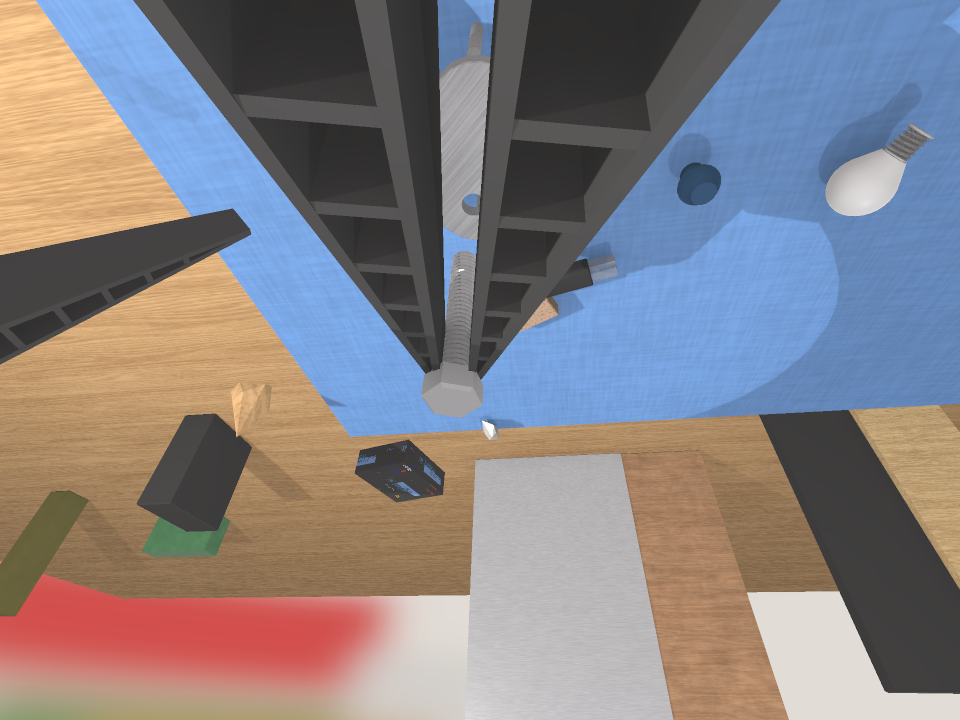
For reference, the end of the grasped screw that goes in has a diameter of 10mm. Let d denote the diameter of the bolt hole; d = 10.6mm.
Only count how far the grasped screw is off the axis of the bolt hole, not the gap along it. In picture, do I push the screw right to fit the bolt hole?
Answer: Yes

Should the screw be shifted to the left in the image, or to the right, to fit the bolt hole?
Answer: It should be shifted to the right.

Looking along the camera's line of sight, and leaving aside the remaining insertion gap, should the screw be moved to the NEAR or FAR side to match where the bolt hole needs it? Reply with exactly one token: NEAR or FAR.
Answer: NEAR
